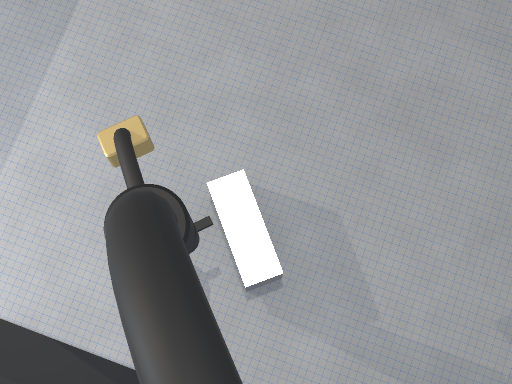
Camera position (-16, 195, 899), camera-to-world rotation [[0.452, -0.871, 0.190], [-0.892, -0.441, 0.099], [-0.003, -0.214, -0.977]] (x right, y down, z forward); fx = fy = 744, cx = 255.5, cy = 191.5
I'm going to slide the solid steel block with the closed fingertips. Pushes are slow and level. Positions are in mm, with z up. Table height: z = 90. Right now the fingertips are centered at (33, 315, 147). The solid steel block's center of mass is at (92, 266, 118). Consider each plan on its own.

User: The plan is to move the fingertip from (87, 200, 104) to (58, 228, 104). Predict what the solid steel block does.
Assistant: It slides, and turns clockwise by about 25° (seen from above).

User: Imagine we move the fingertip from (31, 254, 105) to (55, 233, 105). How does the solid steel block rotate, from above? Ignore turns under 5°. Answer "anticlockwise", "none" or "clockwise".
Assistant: anticlockwise

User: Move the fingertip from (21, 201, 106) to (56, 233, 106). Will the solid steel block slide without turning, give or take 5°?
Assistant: Yes

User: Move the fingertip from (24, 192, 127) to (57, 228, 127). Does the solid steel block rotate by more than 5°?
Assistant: No.

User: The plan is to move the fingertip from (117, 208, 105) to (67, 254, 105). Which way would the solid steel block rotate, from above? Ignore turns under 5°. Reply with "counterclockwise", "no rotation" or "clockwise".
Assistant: clockwise

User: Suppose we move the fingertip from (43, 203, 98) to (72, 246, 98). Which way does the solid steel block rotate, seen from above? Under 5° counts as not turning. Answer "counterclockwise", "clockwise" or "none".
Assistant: none

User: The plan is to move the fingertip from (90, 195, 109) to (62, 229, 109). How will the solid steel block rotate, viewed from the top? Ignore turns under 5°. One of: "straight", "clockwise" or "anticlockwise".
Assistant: clockwise

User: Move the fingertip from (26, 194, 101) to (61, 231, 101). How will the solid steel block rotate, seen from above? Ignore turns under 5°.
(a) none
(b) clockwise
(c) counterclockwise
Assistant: a

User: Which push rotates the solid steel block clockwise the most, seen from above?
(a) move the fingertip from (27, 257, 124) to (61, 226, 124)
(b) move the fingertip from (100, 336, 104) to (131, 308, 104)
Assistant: (b)

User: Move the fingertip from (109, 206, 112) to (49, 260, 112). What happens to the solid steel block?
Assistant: It slides, and turns clockwise by about 50° (seen from above).

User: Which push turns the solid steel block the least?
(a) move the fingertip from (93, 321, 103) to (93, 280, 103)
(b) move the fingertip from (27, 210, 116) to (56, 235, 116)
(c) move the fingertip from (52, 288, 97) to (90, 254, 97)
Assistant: (b)
